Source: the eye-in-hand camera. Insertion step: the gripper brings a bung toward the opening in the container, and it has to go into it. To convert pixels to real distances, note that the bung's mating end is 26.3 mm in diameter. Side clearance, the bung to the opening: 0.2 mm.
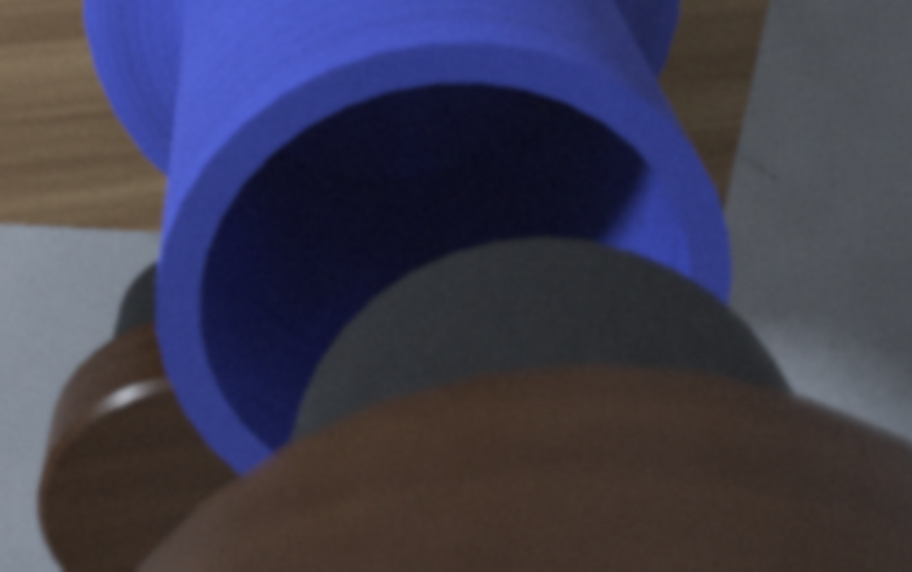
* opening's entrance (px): (447, 303)
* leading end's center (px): (547, 483)
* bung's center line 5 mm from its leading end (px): (556, 553)
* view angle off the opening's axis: 38 degrees
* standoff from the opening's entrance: 11 mm
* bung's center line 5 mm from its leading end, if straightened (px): (569, 571)
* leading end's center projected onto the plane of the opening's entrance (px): (508, 330)

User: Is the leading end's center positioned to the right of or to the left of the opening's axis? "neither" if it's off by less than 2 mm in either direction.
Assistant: right

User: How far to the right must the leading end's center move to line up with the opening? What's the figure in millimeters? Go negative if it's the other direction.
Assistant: -3

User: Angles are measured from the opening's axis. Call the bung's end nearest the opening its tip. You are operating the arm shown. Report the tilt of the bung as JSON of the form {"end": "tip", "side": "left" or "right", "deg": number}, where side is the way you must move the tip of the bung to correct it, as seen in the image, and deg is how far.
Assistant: {"end": "tip", "side": "left", "deg": 5}

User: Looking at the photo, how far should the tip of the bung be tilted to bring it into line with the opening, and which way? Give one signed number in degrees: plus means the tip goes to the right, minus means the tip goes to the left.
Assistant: -5°

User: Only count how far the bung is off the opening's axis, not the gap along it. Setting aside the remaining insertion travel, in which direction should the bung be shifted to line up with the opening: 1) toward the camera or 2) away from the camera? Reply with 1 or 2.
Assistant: 1

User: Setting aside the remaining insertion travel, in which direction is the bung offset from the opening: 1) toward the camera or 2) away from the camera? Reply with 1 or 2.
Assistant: 2

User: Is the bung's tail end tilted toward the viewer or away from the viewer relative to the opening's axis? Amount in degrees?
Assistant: toward, 11 degrees

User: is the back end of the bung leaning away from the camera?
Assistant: no
